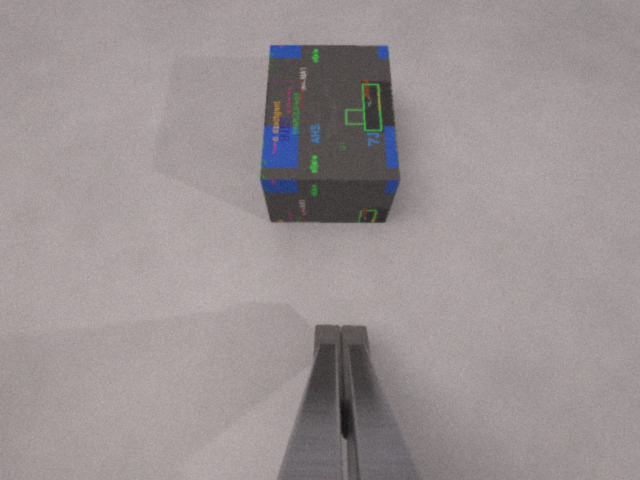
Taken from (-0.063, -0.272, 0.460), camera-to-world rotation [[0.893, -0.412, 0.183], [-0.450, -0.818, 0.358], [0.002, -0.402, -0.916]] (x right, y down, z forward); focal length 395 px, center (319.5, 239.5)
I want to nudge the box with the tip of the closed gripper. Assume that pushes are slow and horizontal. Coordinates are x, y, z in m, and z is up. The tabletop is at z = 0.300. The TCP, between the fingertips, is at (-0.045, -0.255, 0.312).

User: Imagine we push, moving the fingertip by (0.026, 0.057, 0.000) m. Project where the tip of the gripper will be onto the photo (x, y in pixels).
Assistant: (331, 194)

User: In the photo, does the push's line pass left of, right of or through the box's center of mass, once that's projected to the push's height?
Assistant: Through it

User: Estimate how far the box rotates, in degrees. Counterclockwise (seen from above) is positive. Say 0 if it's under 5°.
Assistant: 0
